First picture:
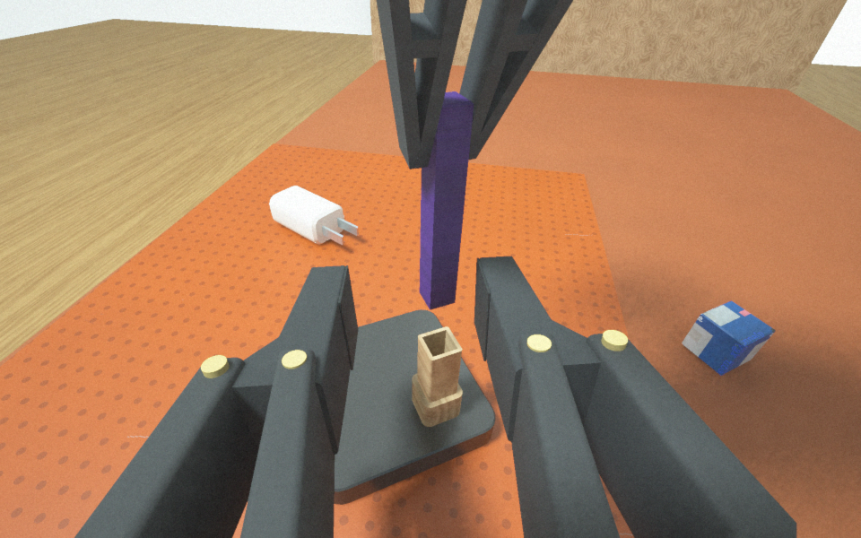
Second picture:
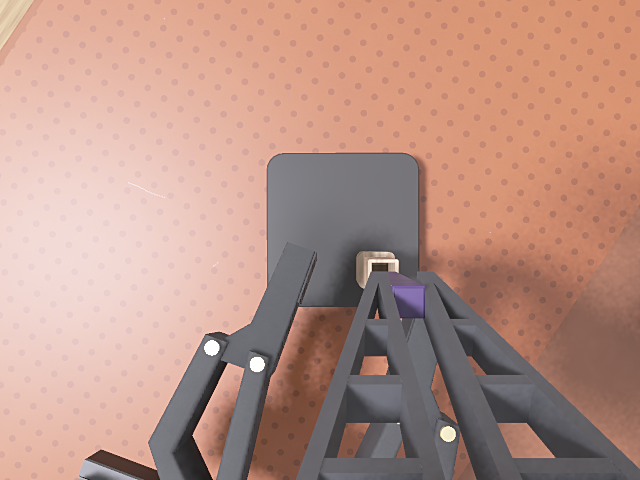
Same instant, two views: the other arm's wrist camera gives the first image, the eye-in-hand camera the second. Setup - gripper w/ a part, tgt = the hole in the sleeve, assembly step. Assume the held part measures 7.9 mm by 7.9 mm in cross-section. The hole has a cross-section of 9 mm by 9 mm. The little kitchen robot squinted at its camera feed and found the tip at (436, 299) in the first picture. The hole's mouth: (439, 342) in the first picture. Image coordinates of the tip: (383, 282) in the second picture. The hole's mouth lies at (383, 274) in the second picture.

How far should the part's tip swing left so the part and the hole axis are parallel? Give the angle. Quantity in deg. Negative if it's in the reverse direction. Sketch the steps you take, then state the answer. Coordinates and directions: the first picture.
Tip at (436, 299)
50 mm back along its center line: (446, 129)
If it were straight, that would be at (446, 129)
The difference has a component of 0.0 px right
At about 4.66 px/mm, that's 0.0 / 4.66 = 0.0 mm
Its back end leans asin(0.0 / 50) = 0° that way
Answer: 0
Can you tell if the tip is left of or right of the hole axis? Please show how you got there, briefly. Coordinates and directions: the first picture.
Tip at (436, 299), hole at (439, 342)
Gap along the axis ≈ 22.1 mm
Pushed straight in, it lands at (434, 347)
Its miss has a component of 5.1 px left
Scale that way ≈ 3.01 px/mm
Offset = 5.1 / 3.01 = 1.7 mm
Answer: left
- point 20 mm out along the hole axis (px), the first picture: (442, 299)
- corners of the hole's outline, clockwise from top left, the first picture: (422, 337), (446, 329), (457, 348), (432, 356)
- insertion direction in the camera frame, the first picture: [-0.02, 0.77, 0.64]
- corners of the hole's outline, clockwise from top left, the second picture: (371, 262), (395, 262), (395, 286), (371, 286)
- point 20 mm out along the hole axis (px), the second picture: (389, 278)
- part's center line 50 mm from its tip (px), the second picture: (405, 299)
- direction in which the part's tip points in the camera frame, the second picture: [0.00, -0.01, 1.00]
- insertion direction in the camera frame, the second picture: [0.00, -0.01, 1.00]
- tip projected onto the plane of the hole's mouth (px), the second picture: (376, 277)
